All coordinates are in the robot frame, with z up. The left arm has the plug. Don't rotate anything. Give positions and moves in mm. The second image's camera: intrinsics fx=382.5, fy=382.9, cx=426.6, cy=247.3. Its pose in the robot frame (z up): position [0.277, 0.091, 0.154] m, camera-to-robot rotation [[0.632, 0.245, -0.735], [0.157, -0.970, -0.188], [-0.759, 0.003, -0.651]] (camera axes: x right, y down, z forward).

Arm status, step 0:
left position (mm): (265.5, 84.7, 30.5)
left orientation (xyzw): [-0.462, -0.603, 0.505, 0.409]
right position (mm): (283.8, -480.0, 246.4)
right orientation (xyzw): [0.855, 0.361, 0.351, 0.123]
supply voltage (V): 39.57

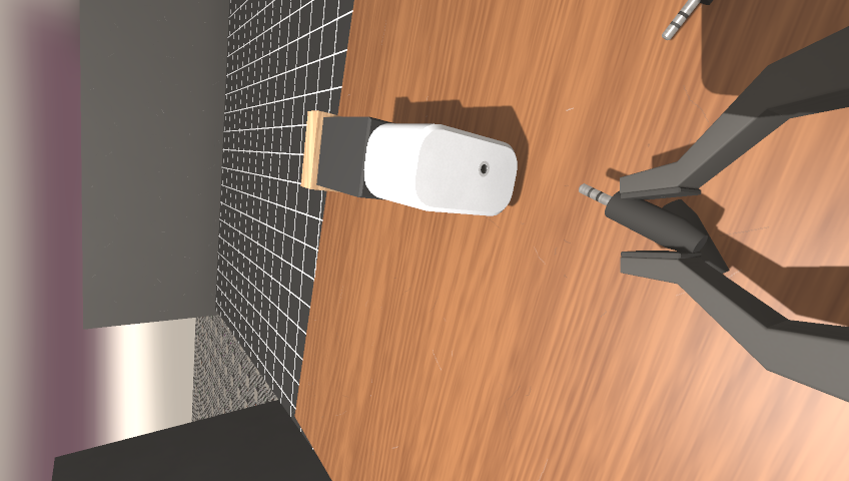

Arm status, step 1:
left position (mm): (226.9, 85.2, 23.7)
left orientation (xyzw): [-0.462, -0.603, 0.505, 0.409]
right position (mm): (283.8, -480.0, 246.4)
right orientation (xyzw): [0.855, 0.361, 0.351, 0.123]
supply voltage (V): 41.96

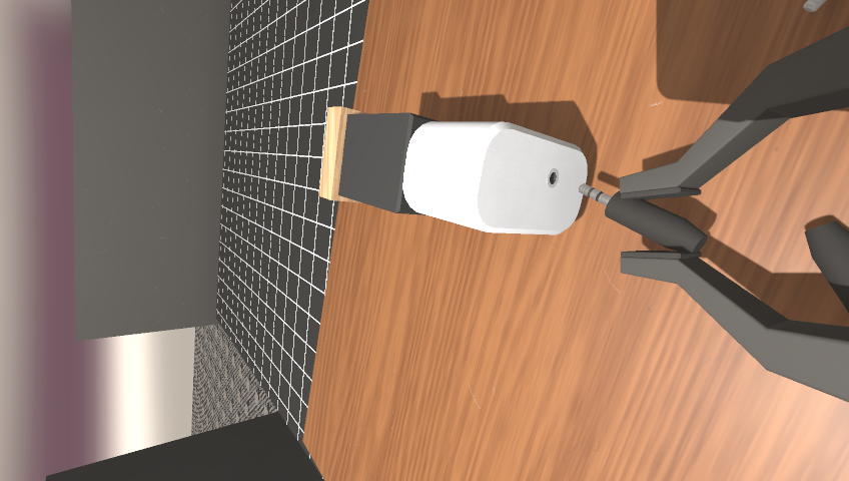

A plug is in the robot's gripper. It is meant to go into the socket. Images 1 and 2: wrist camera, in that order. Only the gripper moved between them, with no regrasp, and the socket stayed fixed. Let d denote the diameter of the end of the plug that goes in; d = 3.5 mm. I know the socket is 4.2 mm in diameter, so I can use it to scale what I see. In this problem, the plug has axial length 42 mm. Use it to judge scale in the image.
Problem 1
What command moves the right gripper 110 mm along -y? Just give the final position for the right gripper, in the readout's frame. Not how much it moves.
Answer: (283.8, -590.0, 246.4)
